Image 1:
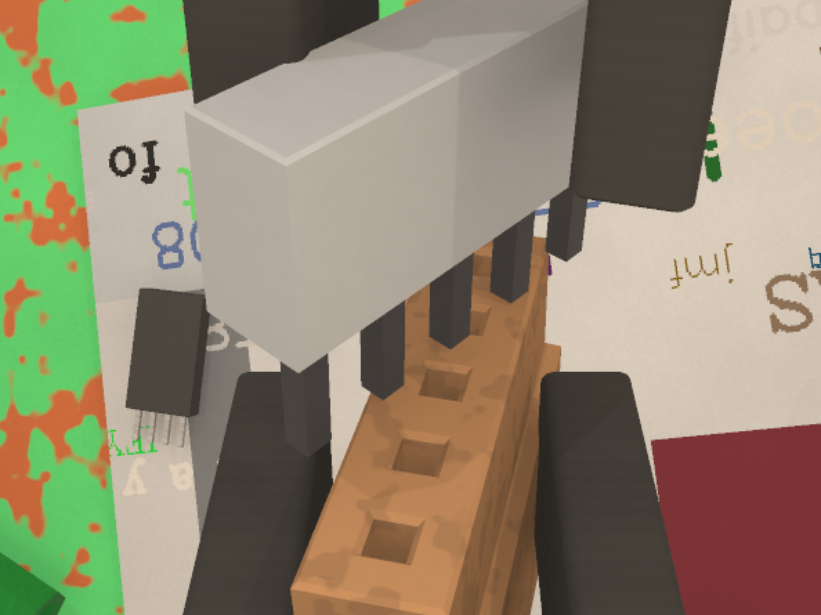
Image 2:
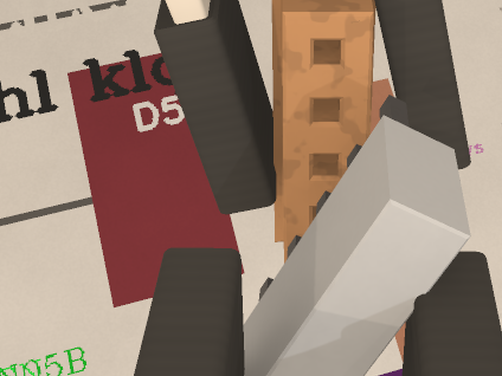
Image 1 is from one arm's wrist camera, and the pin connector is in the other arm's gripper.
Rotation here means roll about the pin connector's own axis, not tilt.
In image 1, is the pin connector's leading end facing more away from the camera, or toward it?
away
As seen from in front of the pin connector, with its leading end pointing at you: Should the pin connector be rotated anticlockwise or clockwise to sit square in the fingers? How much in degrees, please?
28° clockwise
